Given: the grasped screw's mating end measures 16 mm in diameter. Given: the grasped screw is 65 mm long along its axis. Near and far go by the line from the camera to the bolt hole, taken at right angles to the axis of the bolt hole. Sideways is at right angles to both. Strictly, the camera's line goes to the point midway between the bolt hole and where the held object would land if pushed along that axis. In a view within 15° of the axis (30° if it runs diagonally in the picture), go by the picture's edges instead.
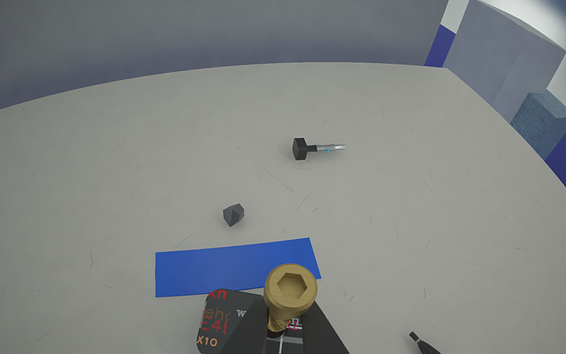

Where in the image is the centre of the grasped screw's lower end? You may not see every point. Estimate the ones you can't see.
(276, 320)

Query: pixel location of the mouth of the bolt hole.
(273, 325)

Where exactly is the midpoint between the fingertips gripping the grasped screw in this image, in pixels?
(284, 301)

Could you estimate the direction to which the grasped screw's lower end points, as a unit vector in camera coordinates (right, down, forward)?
[-0.14, 0.66, 0.73]

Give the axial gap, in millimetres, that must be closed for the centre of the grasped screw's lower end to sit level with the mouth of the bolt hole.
Can't tell exactly at this size: probably 0 to 20 mm. A closer look would help.

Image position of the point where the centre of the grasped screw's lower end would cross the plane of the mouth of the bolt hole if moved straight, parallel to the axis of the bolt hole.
(275, 323)

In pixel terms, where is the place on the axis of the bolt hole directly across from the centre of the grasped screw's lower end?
(273, 323)

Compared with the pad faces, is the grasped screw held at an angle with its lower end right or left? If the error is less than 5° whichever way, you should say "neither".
left

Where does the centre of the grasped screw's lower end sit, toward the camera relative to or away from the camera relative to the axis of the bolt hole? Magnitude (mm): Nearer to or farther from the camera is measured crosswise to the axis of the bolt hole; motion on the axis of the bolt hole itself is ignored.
away, 2.0 mm

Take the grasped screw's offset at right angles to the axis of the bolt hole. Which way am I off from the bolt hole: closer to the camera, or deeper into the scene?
Deeper into the scene.
